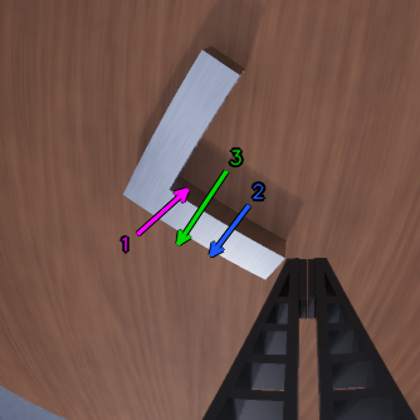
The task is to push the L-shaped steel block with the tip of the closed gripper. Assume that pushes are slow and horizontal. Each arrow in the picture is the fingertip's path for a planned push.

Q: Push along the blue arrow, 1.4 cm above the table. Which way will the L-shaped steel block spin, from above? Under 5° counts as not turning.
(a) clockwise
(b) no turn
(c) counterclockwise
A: a
